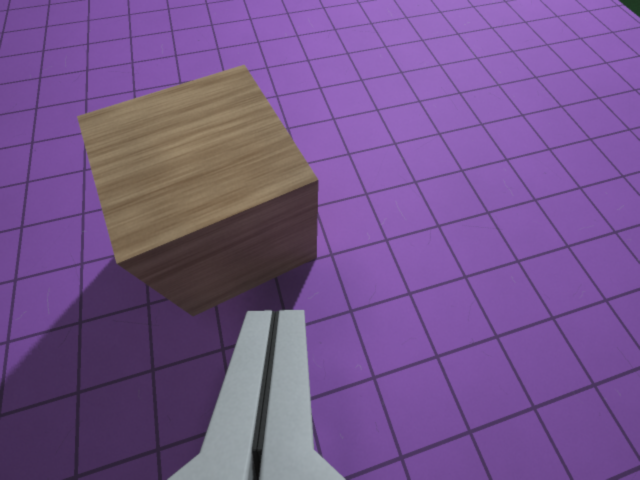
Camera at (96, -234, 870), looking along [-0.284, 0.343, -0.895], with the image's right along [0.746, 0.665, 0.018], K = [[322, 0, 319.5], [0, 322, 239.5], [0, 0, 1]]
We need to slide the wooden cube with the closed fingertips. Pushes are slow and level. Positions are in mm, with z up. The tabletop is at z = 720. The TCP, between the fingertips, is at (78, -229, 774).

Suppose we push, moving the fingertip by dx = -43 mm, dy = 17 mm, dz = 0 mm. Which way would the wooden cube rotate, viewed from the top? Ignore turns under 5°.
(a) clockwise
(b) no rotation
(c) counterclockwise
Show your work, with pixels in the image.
The push goes from (277, 337) to (222, 213).
In the image, it goes mostly up.
The center of mass is at (217, 198). Projected to the push's height, it's at (201, 166).
The push's line passes through the center of mass.
Pushing up, through the center of mass, slides it with almost no turn.
Answer: b
